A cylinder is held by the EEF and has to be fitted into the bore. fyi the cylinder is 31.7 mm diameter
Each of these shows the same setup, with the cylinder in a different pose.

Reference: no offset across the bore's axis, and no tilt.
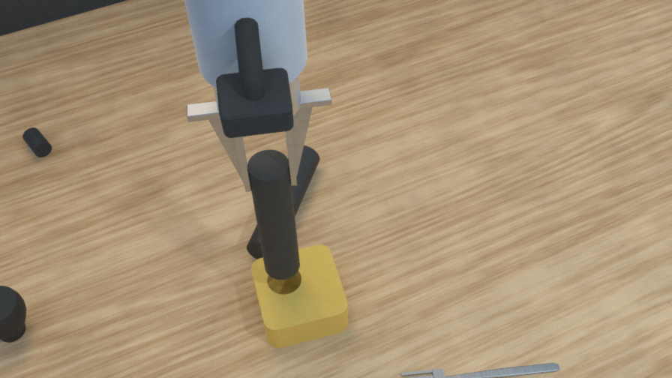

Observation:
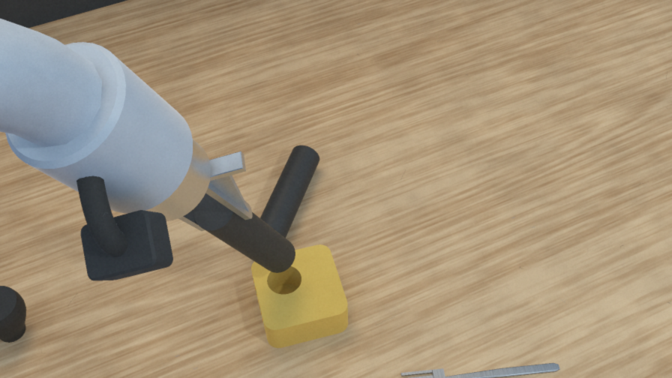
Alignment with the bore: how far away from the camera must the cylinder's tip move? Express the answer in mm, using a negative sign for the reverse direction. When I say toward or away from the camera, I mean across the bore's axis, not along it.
-3.0
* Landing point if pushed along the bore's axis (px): x=281, y=277

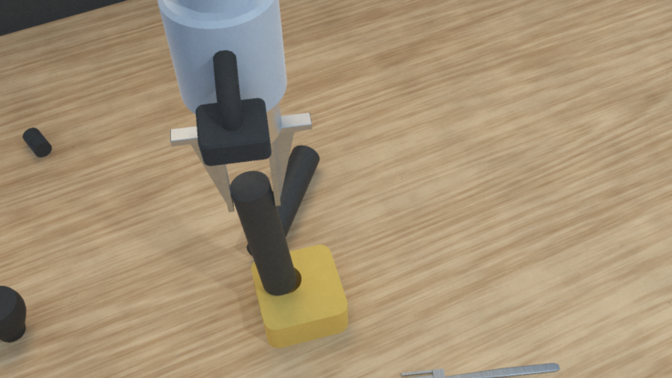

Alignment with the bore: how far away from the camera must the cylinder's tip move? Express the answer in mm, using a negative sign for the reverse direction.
3.8
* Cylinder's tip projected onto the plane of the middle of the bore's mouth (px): x=280, y=283

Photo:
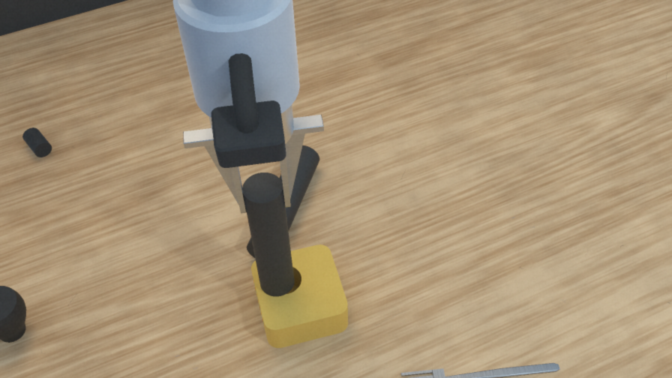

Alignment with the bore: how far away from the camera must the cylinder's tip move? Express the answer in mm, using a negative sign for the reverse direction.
1.4
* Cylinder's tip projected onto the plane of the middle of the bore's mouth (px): x=277, y=282

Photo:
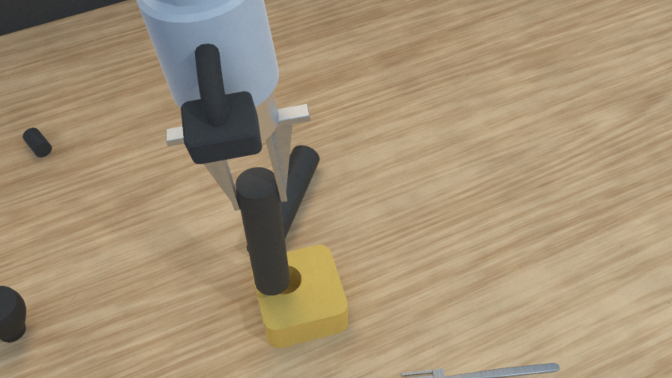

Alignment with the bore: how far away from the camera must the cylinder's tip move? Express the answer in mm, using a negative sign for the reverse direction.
10.0
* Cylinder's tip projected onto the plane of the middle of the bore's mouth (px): x=274, y=290
